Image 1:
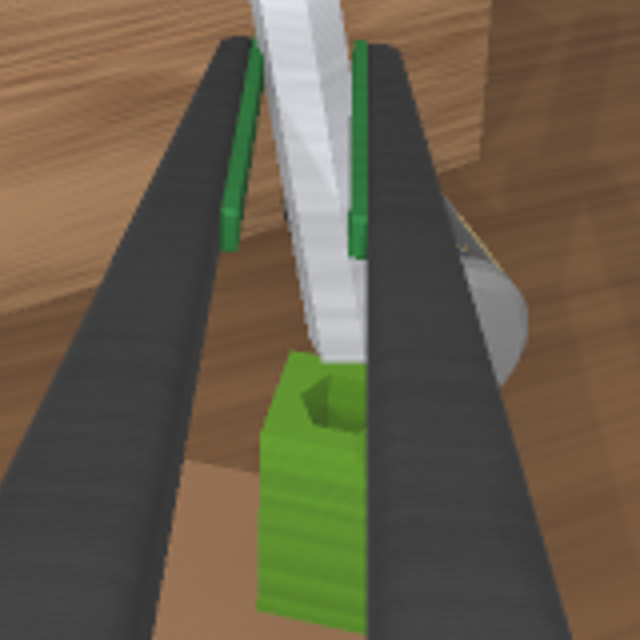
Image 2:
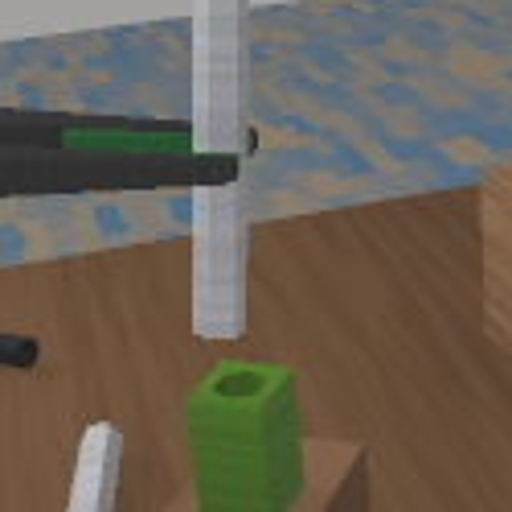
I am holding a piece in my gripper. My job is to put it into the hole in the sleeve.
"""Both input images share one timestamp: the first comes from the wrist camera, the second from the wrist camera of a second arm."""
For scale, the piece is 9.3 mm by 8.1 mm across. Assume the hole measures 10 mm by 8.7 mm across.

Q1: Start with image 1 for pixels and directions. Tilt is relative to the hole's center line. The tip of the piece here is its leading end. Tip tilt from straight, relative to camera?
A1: 4° toward the camera.

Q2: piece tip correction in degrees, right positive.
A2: -11

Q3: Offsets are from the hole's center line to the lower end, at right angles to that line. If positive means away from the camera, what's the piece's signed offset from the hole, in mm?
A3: -2 mm
